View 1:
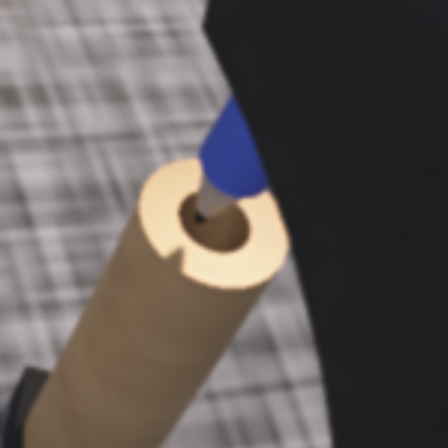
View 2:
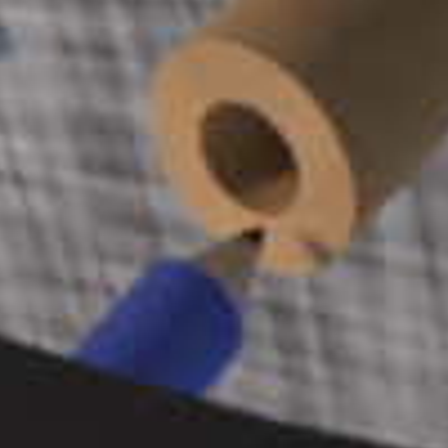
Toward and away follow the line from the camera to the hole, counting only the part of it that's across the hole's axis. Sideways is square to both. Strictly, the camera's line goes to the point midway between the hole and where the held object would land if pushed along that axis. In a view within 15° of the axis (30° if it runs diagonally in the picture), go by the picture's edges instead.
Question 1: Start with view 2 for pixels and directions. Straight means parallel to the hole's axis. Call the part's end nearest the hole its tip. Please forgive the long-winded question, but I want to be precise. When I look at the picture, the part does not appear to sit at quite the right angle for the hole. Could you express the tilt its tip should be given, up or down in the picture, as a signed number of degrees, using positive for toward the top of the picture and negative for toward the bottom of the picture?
-4°
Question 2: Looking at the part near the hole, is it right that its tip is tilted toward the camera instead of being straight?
No
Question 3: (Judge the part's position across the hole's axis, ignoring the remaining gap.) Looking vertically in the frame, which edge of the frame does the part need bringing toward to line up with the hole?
The top edge
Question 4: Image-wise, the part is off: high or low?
Low
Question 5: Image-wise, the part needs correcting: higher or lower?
Higher
